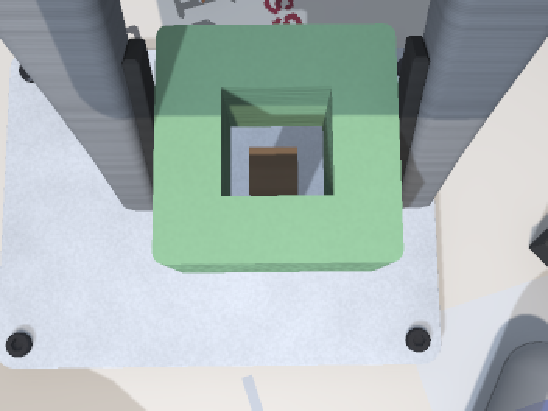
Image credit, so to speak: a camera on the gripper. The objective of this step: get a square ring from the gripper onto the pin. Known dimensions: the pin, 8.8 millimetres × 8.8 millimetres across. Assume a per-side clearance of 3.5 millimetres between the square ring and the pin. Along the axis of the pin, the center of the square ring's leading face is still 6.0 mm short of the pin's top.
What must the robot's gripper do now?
It's lined up and straight, so guide it straight on.

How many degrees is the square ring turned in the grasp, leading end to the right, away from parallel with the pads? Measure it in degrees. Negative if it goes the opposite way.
0
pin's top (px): (273, 170)
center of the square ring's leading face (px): (277, 171)
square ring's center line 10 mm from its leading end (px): (277, 155)
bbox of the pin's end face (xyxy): [249, 146, 298, 194]
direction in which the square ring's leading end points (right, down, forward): [-0.01, 0.13, 0.99]
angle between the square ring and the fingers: 32°
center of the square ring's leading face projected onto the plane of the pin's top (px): (277, 179)
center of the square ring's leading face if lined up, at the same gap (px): (273, 162)
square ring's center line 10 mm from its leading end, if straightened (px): (277, 155)
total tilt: 0°
